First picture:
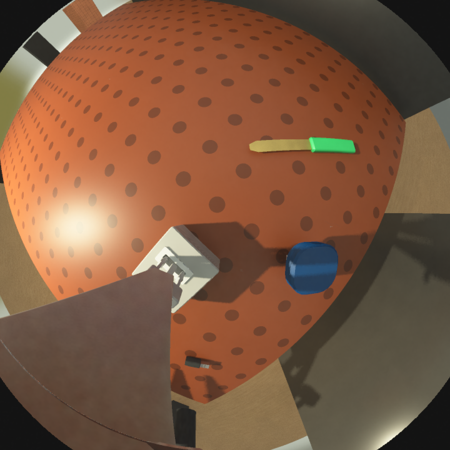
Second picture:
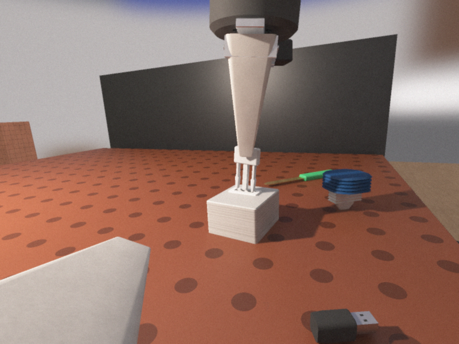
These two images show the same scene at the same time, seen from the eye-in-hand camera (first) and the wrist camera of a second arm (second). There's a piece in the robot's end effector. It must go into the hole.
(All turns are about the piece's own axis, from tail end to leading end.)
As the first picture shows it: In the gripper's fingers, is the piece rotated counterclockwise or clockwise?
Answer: clockwise
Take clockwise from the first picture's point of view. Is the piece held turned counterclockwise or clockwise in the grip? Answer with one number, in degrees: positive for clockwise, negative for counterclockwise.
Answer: +23
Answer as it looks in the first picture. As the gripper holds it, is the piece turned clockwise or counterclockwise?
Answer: clockwise
